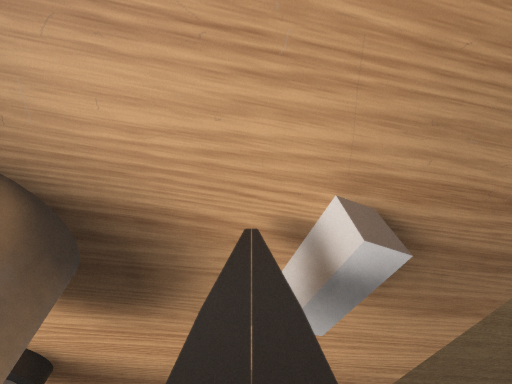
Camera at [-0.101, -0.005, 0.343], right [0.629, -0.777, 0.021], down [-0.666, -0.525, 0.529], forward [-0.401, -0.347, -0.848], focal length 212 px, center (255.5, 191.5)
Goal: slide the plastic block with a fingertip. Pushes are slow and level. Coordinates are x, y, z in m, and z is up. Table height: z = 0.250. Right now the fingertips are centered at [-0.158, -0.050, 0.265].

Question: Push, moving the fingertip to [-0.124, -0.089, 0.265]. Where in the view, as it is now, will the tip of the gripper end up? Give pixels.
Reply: [356, 229]

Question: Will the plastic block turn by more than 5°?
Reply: Yes.
